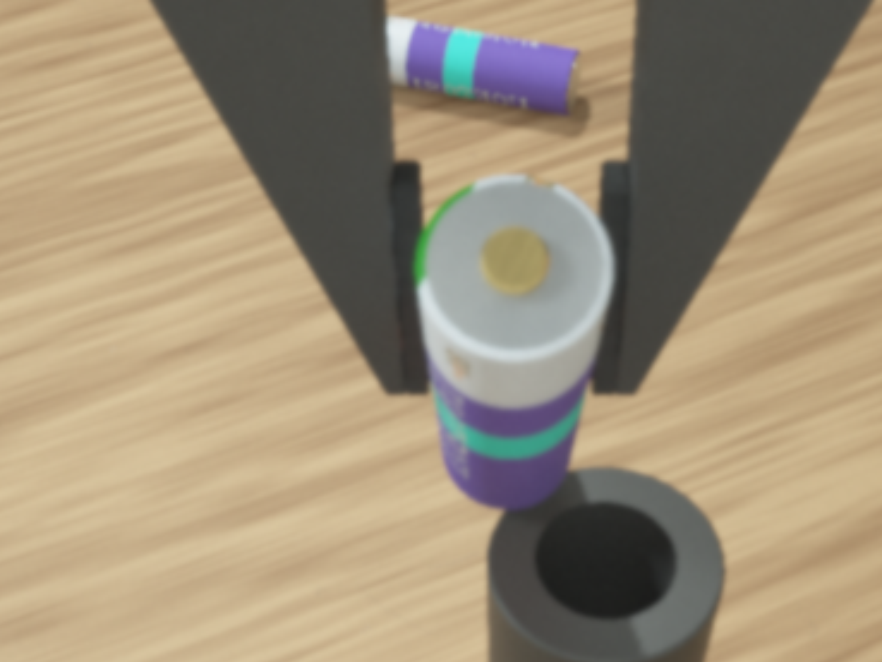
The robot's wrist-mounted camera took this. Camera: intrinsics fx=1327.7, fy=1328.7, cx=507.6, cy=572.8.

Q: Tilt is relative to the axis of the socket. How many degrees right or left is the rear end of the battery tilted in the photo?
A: 2° right.

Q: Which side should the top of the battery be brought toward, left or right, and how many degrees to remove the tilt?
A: Left, 2°

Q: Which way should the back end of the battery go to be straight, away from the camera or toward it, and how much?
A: Away from the camera, 24 degrees.

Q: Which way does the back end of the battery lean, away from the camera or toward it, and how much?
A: Toward the camera, 24 degrees.

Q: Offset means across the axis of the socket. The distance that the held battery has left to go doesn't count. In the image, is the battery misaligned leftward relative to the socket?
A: Yes

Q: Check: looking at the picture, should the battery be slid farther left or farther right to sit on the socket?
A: Farther right

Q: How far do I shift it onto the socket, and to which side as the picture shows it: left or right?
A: 11.4 mm to the right

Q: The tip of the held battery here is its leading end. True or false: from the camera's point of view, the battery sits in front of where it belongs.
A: False

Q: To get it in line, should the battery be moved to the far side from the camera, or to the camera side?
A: To the camera side, 11.3 mm.

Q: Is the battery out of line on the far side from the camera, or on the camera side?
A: On the far side from the camera, 11.3 mm.
